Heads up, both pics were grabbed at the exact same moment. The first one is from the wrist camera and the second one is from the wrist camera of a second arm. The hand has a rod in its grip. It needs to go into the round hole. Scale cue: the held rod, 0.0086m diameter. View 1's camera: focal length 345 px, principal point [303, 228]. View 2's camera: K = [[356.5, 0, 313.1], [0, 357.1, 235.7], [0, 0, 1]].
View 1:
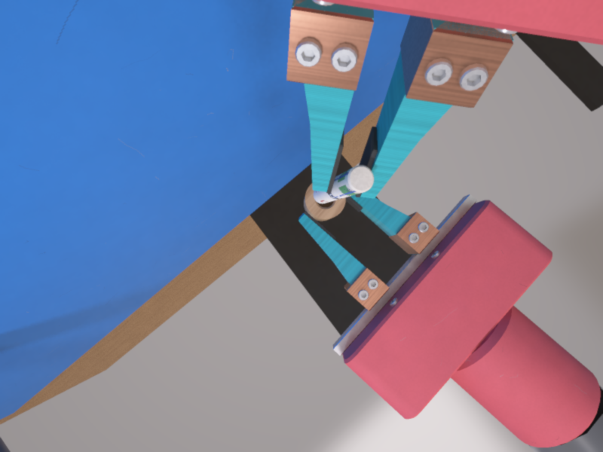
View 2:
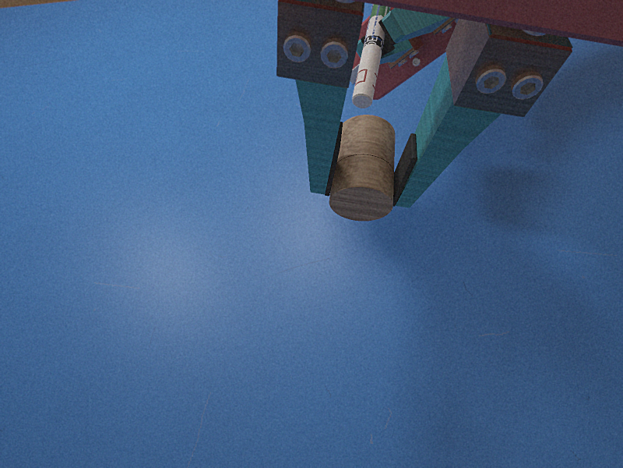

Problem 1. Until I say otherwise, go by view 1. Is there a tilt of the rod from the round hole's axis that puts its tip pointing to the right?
No
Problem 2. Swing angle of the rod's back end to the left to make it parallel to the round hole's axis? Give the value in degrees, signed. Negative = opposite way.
7.8
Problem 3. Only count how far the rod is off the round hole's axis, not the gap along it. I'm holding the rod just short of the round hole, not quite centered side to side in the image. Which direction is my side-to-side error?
Leftward.
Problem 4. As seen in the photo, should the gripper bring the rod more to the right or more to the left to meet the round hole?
It should bring it more to the right.
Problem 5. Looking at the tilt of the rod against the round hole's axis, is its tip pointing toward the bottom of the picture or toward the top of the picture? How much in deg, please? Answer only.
1.4° up
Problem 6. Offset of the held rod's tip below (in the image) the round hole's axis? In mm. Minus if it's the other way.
0.2
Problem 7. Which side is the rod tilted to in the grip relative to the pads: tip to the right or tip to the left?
Left
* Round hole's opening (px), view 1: [325, 198]
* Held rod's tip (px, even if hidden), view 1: [321, 194]
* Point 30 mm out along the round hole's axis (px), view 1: [331, 191]
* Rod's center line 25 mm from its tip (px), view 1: [334, 189]
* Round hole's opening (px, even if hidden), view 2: [366, 136]
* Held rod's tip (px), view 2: [361, 102]
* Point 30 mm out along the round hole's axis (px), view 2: [370, 82]
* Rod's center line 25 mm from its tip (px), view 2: [370, 57]
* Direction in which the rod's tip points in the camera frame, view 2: [-0.21, 0.92, -0.34]
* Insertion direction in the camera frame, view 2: [-0.13, 0.88, -0.45]
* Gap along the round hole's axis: 20.6 mm
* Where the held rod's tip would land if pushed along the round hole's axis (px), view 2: [358, 139]
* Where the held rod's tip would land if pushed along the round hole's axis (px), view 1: [318, 199]
